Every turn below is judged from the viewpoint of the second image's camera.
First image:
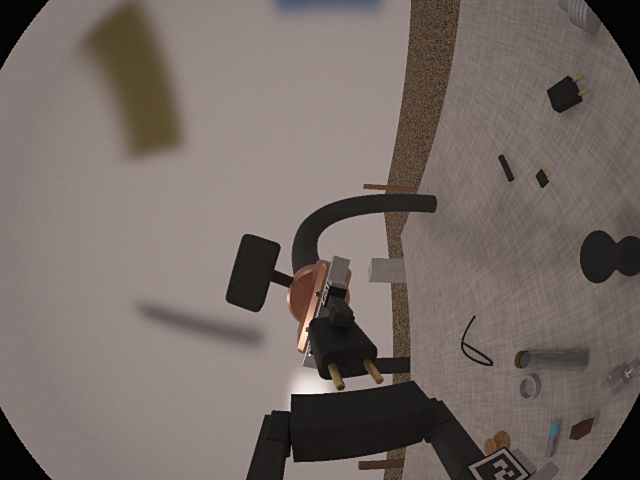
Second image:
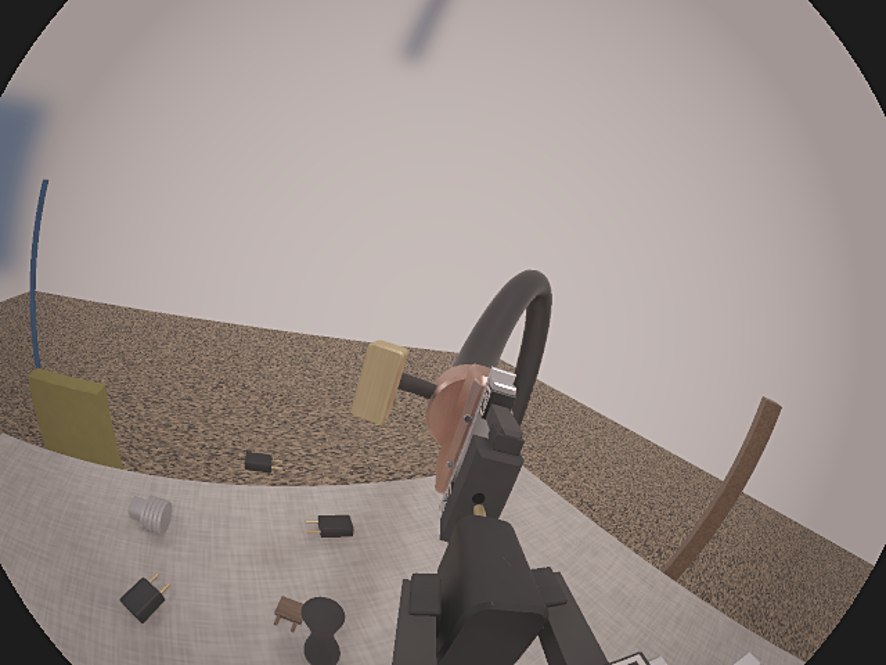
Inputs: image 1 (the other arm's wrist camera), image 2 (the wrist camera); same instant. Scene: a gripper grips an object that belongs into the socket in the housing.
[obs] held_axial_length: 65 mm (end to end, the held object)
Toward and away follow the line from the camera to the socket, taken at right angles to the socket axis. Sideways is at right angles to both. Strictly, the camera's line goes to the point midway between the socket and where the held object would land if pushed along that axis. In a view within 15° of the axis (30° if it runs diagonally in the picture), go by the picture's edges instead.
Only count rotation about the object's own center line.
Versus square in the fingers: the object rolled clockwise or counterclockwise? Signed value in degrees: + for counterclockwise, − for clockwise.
-15

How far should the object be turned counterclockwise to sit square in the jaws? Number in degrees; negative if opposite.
15
